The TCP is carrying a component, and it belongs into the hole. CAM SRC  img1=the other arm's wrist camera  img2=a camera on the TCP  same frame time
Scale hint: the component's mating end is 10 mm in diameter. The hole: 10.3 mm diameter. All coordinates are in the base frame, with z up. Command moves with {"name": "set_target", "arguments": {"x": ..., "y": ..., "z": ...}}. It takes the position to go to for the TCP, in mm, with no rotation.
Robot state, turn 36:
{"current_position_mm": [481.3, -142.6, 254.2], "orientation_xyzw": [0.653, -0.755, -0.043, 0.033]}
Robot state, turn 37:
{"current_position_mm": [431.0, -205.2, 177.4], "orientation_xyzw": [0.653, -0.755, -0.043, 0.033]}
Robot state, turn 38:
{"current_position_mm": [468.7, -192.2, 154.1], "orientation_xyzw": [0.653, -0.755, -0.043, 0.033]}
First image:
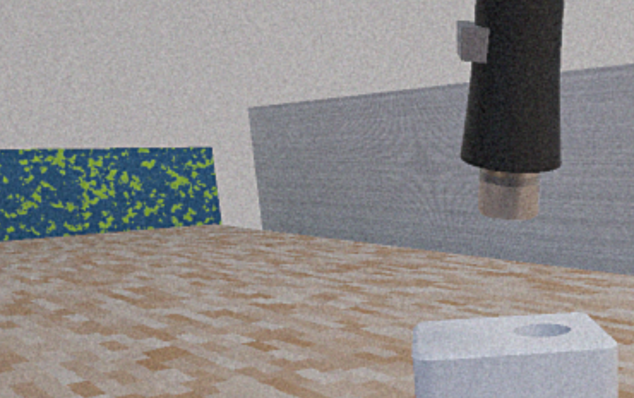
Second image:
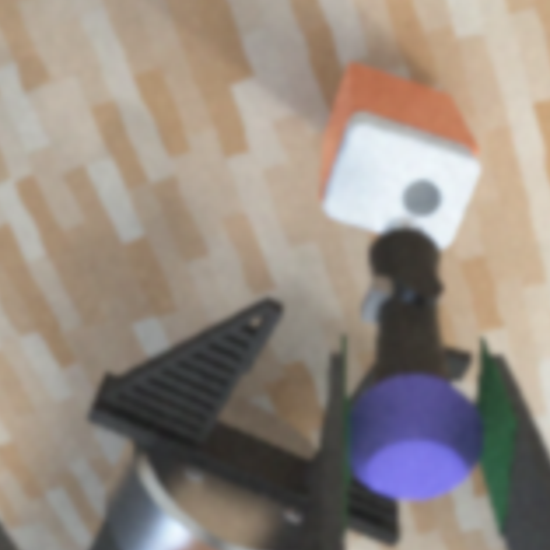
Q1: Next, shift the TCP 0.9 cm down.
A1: {"name": "set_target", "arguments": {"x": 468.7, "y": -192.2, "z": 145.1}}
